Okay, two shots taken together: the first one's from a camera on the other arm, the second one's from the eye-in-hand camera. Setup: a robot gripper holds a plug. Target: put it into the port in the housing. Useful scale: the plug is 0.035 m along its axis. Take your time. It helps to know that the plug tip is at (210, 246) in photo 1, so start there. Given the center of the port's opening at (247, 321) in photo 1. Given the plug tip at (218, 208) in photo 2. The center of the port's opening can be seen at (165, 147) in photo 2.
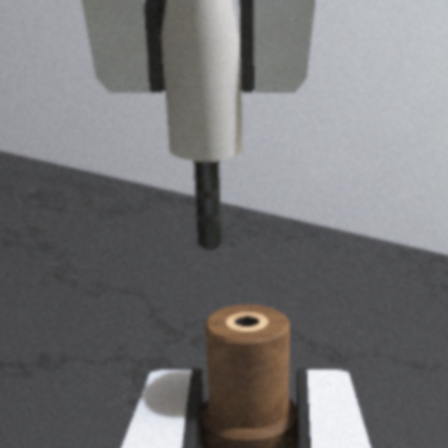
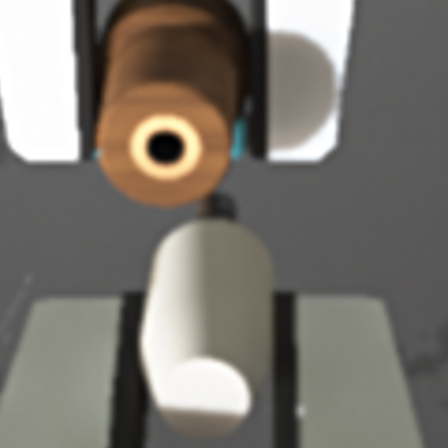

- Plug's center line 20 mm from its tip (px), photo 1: (203, 101)
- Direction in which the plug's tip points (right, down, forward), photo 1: [-0.01, 0.80, 0.60]
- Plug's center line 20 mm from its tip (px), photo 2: (210, 307)
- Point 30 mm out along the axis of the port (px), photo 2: (148, 308)
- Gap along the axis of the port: 12 mm
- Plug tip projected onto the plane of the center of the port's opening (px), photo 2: (220, 151)
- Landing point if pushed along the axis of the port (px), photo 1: (213, 320)
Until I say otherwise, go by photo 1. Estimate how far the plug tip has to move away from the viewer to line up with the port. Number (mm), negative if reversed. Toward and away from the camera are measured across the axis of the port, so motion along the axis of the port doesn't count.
-1
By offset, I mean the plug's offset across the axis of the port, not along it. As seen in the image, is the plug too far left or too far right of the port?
Too far left
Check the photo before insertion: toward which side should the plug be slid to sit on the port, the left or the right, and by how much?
The right, 5 mm
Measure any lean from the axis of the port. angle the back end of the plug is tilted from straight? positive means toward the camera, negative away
+4°
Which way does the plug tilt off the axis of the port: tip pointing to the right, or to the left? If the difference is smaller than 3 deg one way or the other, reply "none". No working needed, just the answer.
none
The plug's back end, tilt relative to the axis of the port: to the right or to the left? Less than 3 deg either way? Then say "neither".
neither
